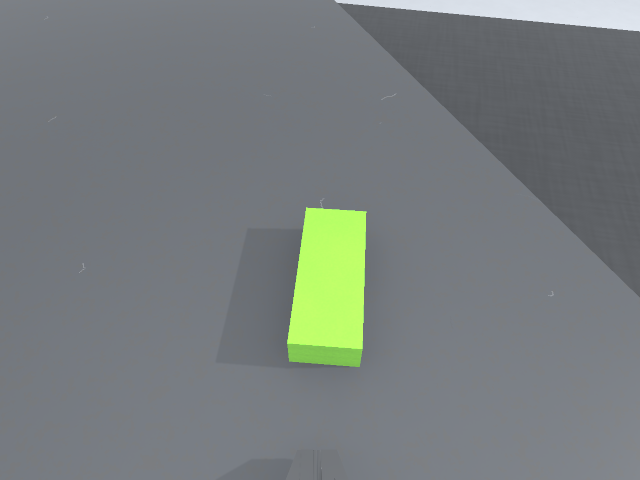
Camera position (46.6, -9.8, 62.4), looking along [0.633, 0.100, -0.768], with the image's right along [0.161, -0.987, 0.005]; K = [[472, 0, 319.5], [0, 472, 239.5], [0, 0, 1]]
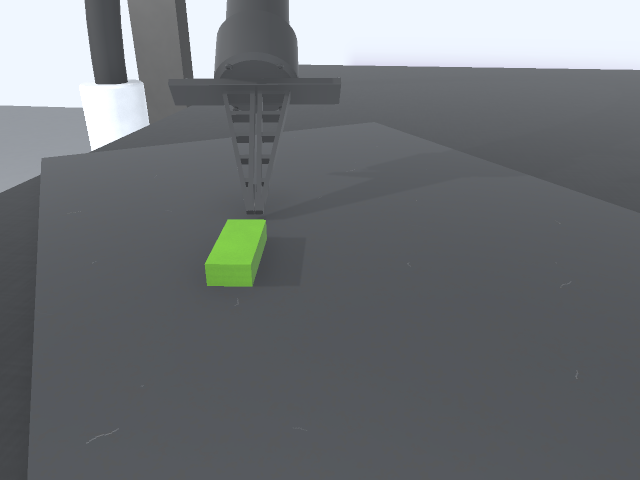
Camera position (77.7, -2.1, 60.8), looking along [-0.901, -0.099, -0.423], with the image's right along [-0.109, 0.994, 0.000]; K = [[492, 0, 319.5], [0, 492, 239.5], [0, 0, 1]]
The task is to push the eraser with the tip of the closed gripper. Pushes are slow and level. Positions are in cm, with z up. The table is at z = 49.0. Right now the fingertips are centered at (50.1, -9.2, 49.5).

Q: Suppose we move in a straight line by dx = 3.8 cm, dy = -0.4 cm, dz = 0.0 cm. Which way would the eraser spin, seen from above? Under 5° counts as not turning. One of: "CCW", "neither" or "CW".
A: CCW
